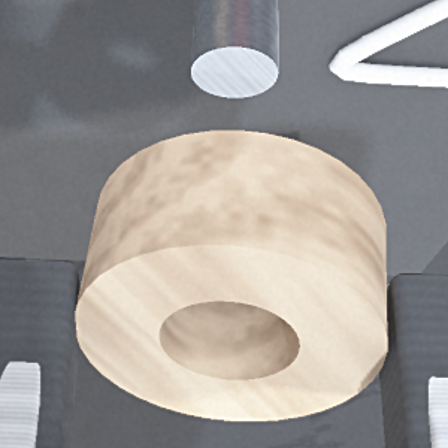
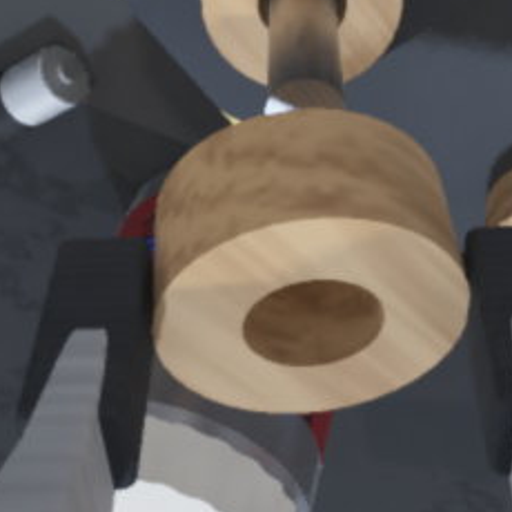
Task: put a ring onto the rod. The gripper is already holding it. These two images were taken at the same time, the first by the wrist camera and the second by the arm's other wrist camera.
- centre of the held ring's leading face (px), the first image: (239, 229)
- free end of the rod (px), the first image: (234, 73)
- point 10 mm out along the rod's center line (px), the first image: (233, 141)
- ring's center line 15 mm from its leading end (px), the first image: (229, 339)
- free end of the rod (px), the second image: (306, 113)
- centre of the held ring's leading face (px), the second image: (300, 212)
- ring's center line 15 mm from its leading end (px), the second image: (313, 321)
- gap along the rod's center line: 21.8 mm
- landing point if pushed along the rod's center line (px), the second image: (298, 114)
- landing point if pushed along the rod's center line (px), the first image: (242, 73)
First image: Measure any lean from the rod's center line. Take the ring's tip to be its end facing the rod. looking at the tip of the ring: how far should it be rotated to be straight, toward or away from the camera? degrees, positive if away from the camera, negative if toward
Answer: -12°
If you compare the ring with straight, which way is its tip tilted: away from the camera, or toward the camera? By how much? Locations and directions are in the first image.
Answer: Away from the camera, 12 degrees
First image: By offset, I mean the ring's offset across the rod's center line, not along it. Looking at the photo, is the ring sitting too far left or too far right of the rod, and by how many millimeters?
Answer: Too far right, 1.0 mm
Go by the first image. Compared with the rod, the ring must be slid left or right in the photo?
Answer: Left
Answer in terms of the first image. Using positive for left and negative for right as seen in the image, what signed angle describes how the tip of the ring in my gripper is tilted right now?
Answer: -4°
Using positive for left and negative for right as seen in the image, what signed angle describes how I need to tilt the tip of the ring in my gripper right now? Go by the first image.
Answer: 4°
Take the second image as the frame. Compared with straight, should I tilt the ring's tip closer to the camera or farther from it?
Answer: Farther from the camera.
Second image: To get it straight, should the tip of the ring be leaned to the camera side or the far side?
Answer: Lean it 12° to the far side.
